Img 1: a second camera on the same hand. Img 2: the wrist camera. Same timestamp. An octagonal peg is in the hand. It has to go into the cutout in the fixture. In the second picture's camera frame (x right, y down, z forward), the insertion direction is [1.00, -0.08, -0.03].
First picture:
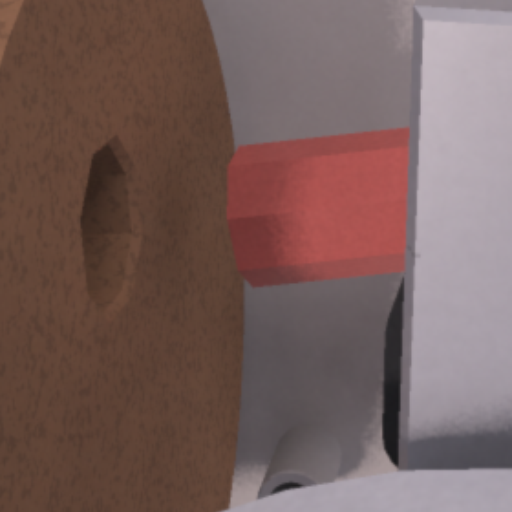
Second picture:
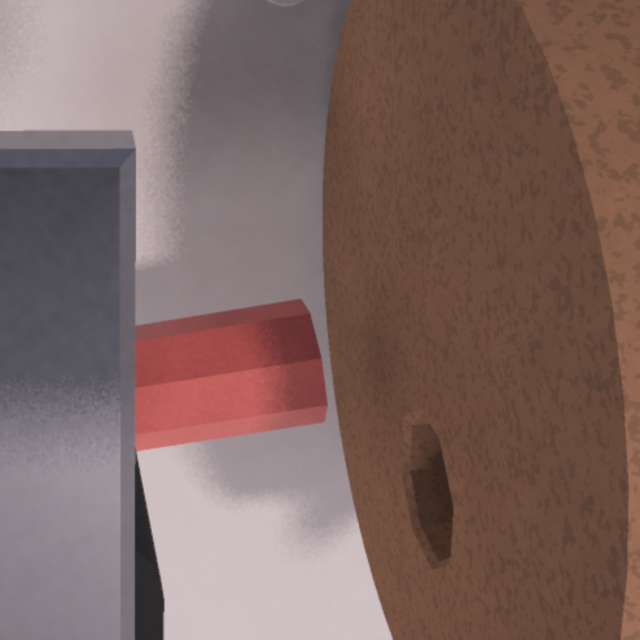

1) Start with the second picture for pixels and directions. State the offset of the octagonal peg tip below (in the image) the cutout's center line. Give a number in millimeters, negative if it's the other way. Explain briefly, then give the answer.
Tip at (312, 359), cutout at (424, 486)
Gap along the axis ≈ 9.8 mm
Pushed straight in, it lands at (374, 355)
Its miss has a component of 134.4 px up in the image
Scale that way ≈ 6.91 px/mm
Offset = 134.4 / 6.91 = 19.5 mm
=> -19.5
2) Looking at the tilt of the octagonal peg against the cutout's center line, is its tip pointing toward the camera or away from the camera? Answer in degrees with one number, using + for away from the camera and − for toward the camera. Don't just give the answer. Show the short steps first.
If it were straight, the octagonal peg would be seen about 80° from end-on
It's seen about 82° from end-on
Its tail end leans 82 - 80 = 2° away from the camera, so its tip points toward the camera
=> -2
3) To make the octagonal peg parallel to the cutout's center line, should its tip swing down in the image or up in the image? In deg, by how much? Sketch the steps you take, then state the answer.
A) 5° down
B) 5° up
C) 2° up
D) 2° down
Tip at (312, 359)
20 mm back along its center line: (188, 379)
If it were straight, that would be at (187, 369)
The difference has a component of 10.0 px down in the image
At about 6.26 px/mm, that's 10.0 / 6.26 = 1.6 mm
Its tail end leans asin(1.6 / 20) = 5° that way, so its tip points up in the image
=> A
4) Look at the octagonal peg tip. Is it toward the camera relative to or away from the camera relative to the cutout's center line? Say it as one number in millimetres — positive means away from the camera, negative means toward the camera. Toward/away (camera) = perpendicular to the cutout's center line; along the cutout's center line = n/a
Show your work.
The second picture: tip at (312, 359), cutout at (424, 486)
The first picture: tip at (245, 216), cutout at (113, 227)
Let g be the gap along the axis, d the offset away from the second picture's camera, and s the offset downward in the second picture
s ≈ -19.4 mm
In the second picture it looks 13.9 mm out along the axis: 0.96 g + 0.27 d + 0.02 s = 13.9
In the first picture it looks -1.2 mm across the axis (down is positive): -0.77 d - 0.64 s = -1.2
Solving: g = 9.9 mm, d = 17.7 mm
=> 17.7
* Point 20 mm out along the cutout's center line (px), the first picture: (281, 224)
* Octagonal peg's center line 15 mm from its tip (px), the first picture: (352, 205)
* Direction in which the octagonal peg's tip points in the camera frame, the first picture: [-0.99, 0.11, 0.02]
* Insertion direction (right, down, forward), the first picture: [-1.00, 0.02, 0.00]
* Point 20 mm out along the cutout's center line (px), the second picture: (277, 497)
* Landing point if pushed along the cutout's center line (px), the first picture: (175, 217)
